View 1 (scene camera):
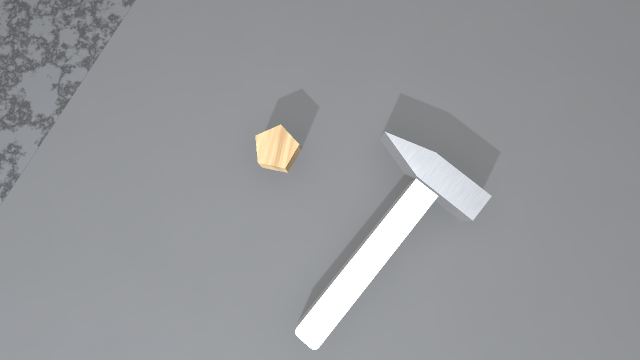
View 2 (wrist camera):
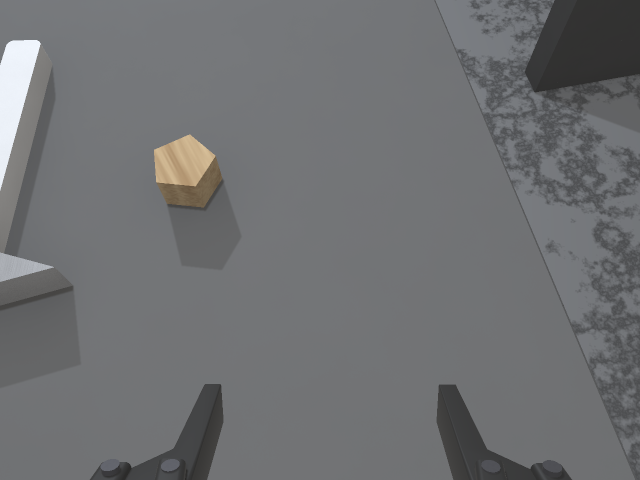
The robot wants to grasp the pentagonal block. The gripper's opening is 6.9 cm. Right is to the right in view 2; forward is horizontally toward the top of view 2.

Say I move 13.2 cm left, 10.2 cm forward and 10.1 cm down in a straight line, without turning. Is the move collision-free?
Yes.
